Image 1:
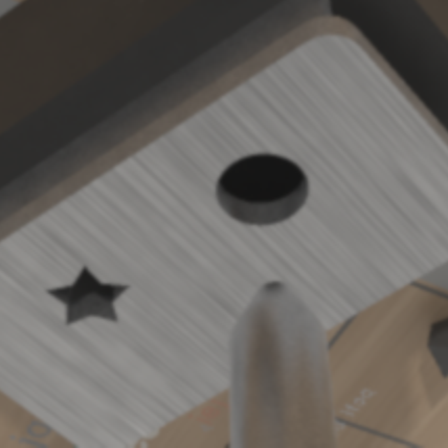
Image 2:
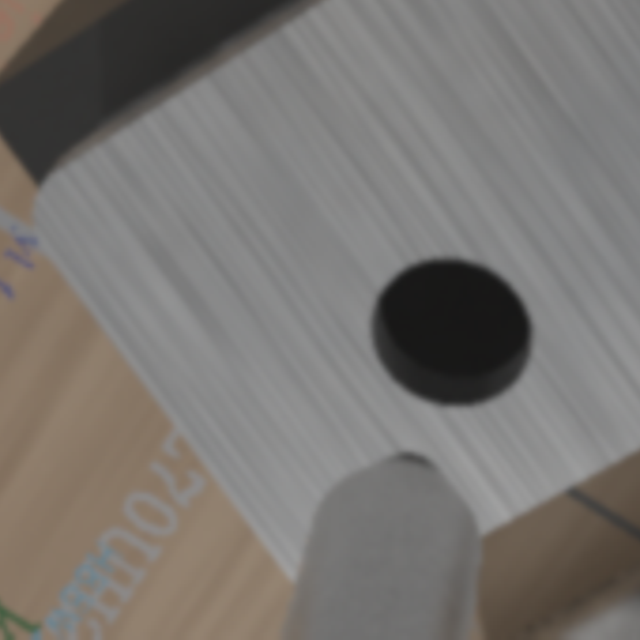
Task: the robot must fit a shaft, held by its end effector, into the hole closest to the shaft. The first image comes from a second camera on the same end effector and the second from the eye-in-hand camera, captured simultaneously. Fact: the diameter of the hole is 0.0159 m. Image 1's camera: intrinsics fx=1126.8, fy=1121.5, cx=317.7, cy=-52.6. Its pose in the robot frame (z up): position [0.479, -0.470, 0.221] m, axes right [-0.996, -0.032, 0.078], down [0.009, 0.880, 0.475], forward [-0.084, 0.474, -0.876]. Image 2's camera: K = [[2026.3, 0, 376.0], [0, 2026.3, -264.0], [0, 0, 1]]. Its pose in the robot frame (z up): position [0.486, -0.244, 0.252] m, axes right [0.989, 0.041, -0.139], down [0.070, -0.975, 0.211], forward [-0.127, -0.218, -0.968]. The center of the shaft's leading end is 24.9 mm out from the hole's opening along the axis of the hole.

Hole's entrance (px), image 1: (262, 190)
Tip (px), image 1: (274, 296)
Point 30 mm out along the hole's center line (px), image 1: (269, 326)
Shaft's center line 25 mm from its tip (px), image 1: (283, 439)
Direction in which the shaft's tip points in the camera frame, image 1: [-0.08, -0.48, 0.88]
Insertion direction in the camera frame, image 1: [-0.08, -0.48, 0.88]
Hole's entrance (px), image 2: (451, 333)
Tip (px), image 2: (409, 484)
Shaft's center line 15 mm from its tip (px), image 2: (385, 593)
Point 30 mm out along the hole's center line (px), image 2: (413, 513)
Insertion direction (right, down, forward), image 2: [0.14, -0.21, 0.97]
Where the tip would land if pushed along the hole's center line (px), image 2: (440, 338)
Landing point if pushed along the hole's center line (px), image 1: (268, 186)
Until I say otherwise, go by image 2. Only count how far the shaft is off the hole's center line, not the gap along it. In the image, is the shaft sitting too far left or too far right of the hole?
Left
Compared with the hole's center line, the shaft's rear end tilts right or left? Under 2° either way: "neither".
neither
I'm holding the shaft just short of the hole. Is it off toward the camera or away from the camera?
It's off away from the camera.
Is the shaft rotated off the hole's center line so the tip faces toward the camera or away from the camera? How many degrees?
0°
